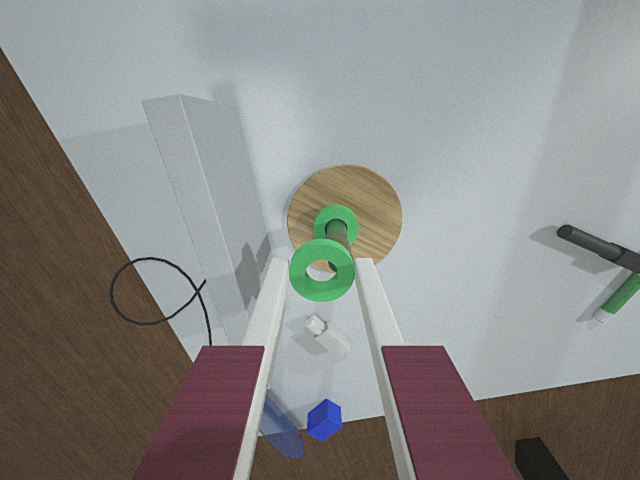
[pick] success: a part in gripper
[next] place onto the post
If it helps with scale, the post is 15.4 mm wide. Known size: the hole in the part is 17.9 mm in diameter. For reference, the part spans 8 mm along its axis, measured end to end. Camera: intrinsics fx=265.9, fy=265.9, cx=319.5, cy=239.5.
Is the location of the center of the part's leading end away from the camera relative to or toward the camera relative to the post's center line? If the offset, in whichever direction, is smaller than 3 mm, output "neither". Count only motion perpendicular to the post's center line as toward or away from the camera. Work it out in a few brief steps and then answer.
Leading end at (321, 267), post at (341, 261)
Gap along the axis ≈ 8.8 mm
Pushed straight on, it lands at (321, 260)
Its miss has a component of 3.2 px toward the camera
Scale that way ≈ 1.48 px/mm
Offset = 3.2 / 1.48 = 2.2 mm
So: neither
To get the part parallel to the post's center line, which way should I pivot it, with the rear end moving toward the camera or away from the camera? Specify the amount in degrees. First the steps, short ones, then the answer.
If it were straight, the part would be seen about 29° from end-on
It's seen about 29° from end-on
Its rear end leans 29 - 29 = 0°
So: 0°
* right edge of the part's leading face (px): (353, 265)
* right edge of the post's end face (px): (353, 260)
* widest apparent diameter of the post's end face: 26 px
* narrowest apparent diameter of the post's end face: 23 px
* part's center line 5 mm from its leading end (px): (321, 271)
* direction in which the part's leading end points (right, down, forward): [0.00, -0.39, 0.92]
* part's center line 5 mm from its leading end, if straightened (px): (321, 272)
